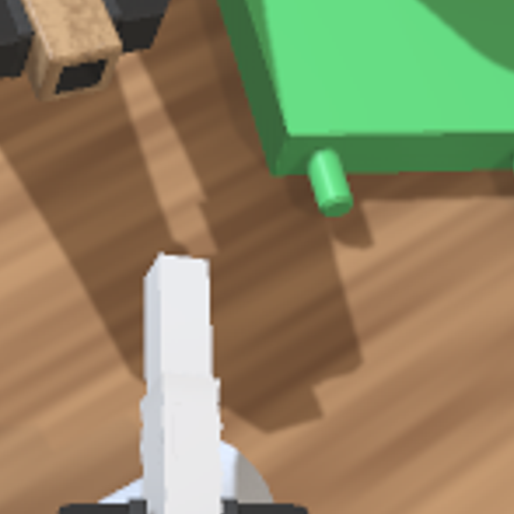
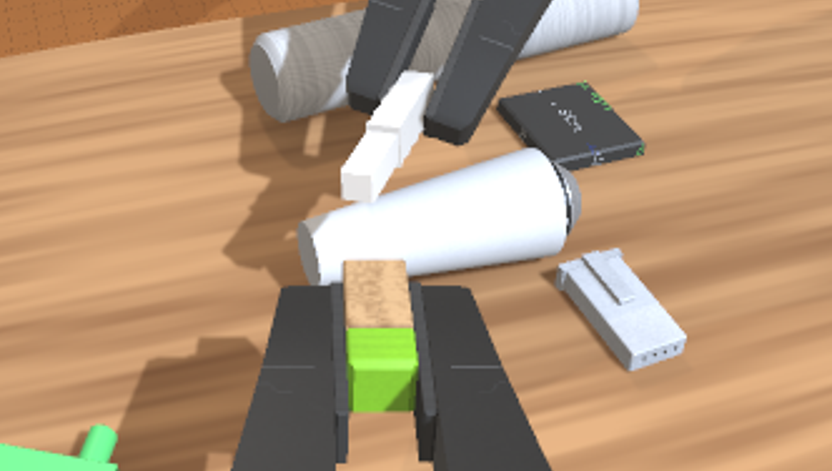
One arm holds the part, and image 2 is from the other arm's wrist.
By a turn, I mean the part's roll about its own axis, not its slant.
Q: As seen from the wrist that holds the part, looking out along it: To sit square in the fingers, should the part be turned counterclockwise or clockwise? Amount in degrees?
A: 15 deg counterclockwise

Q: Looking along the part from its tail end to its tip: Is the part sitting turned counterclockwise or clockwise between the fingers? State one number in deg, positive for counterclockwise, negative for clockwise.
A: -15

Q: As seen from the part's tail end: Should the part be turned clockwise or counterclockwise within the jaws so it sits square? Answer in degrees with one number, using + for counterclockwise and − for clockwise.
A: 15
